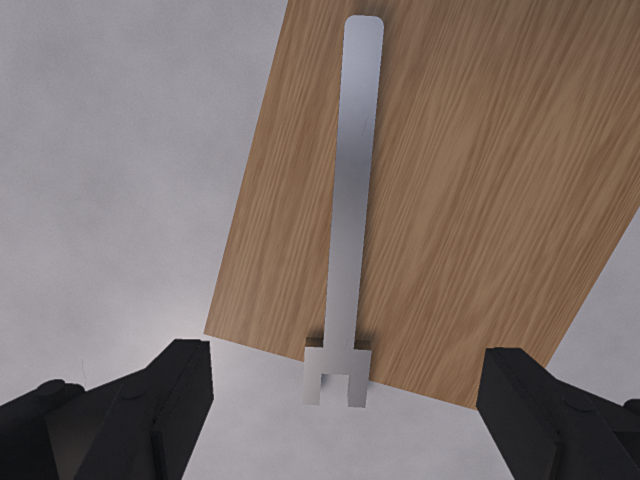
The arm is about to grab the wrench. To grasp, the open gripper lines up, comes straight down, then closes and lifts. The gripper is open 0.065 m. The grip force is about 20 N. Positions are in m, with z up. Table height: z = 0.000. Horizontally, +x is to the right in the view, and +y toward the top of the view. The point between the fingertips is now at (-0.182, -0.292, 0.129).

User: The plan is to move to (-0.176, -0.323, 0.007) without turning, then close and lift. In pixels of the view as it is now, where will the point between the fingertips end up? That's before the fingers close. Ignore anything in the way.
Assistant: (344, 285)

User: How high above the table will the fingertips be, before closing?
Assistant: 0.007 m

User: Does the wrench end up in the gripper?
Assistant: Yes
